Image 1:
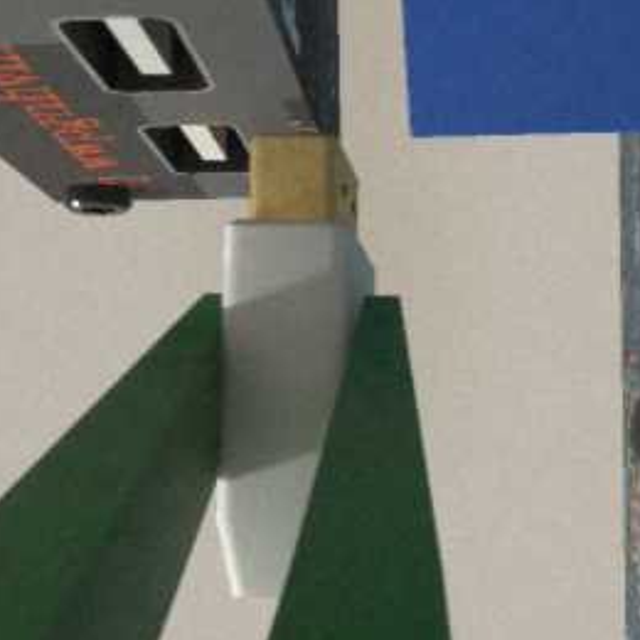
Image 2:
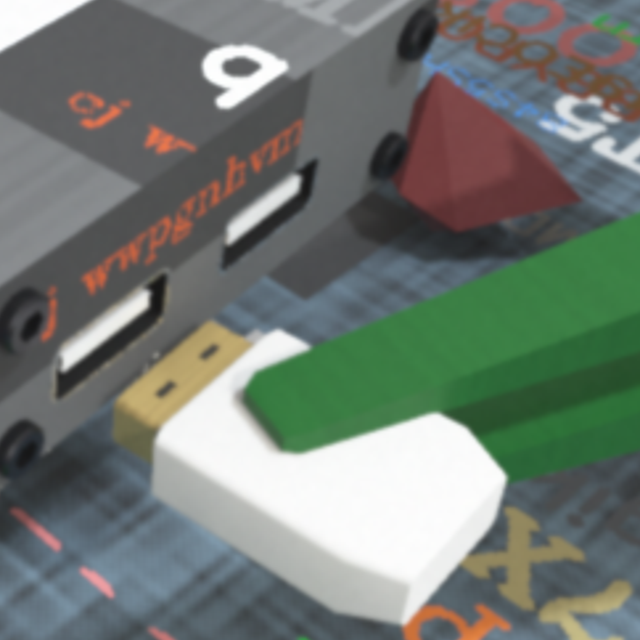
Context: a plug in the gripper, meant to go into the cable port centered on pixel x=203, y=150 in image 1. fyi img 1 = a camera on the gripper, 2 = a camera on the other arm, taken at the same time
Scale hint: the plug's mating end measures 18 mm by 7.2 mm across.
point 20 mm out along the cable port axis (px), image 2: x=265, y=429
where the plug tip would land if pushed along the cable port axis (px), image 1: x=307, y=128
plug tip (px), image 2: x=162, y=379
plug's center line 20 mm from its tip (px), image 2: x=311, y=466
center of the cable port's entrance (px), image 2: x=112, y=334
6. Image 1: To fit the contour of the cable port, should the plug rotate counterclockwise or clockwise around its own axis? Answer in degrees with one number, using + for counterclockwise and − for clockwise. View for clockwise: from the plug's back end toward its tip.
-2
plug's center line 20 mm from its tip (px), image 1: x=301, y=394
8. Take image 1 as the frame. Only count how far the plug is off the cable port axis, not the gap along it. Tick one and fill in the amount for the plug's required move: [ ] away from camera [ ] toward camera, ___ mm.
Away from camera, 8.1 mm
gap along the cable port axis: 2.5 mm
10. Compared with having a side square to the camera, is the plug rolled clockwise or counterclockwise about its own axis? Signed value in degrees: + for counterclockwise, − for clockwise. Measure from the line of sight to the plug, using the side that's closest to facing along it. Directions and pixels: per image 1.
8
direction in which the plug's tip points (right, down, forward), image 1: [0.03, -1.00, 0.02]
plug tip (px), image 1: x=307, y=158
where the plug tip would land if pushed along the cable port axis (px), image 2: x=144, y=368
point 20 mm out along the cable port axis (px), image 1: x=206, y=374
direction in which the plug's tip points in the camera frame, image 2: [-0.71, -0.43, 0.56]
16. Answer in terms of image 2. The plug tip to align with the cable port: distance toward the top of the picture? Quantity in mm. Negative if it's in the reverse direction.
1.3
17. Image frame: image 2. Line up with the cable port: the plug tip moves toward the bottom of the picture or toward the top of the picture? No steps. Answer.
up
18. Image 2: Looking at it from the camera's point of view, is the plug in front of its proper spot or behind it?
behind
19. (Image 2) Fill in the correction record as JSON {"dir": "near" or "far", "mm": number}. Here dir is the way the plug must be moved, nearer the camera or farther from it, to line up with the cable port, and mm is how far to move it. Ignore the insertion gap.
{"dir": "near", "mm": 12.0}
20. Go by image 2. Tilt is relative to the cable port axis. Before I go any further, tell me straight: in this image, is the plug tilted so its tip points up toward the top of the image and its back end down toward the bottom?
No
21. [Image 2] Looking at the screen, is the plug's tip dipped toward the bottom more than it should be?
Yes
